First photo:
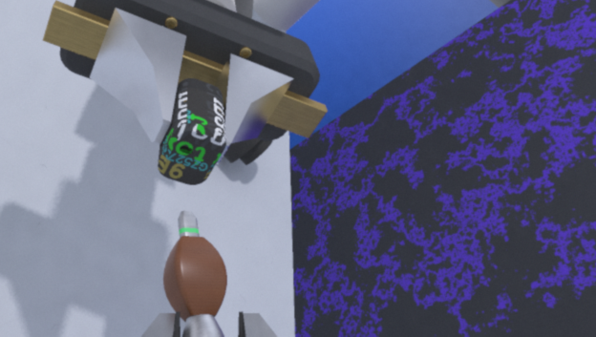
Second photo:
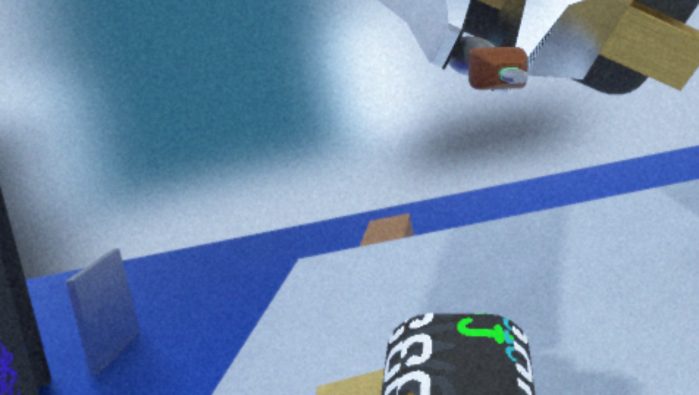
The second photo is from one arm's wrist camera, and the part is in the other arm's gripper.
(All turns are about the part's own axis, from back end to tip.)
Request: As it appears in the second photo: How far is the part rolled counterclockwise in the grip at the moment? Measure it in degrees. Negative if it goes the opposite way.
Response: +24
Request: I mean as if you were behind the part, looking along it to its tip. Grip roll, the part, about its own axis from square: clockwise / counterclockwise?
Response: Clockwise
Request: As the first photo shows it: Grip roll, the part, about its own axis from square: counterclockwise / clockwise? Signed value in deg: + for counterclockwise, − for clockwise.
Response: -24
